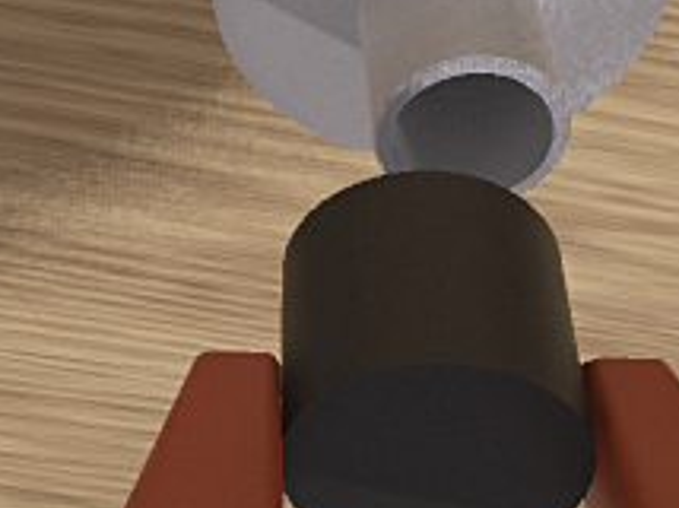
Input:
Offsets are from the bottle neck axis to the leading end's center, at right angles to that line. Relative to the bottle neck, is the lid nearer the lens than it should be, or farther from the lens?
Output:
Farther
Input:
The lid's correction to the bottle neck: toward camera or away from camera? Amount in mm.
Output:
Toward camera, 2 mm.
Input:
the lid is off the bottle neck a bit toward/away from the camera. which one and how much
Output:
away, 2 mm
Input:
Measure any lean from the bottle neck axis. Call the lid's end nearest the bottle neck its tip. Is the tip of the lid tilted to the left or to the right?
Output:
The tip is tilted to the right.
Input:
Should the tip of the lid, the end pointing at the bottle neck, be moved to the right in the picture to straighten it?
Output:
No
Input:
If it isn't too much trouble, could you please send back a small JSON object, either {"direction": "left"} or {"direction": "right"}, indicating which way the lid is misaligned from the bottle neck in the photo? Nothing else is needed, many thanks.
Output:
{"direction": "left"}
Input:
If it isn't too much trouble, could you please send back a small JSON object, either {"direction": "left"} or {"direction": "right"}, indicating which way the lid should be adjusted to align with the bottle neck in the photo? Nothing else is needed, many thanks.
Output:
{"direction": "right"}
